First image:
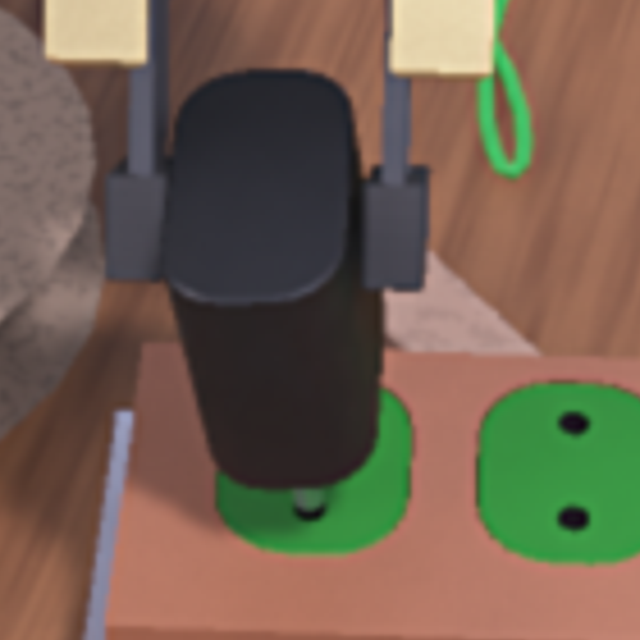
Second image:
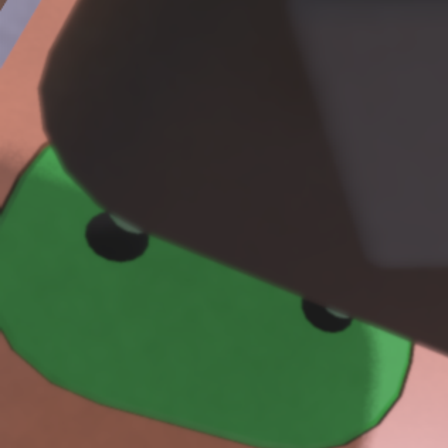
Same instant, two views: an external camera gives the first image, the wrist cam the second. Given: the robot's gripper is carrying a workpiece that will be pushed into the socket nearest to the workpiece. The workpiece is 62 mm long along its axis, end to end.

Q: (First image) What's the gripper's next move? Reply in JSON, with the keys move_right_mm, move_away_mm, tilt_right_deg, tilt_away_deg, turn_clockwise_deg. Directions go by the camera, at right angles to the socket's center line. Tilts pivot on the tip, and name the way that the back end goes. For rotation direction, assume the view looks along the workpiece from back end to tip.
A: {"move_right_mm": 0.0, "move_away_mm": 0.2, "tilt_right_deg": 6, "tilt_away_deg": 5, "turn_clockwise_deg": 0}
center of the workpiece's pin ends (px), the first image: (314, 448)
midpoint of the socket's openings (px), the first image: (314, 461)
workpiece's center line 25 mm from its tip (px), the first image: (293, 348)
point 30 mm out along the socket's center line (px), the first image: (311, 325)
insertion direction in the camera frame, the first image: [-0.01, 0.68, 0.74]
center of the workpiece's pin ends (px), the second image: (241, 255)
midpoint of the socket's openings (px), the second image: (227, 273)
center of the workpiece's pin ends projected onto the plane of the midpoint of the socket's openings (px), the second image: (229, 274)
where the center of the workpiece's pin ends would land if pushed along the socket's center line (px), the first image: (314, 461)
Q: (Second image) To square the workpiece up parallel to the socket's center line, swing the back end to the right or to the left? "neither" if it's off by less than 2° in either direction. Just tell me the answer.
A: left
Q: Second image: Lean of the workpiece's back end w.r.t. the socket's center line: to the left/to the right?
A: right
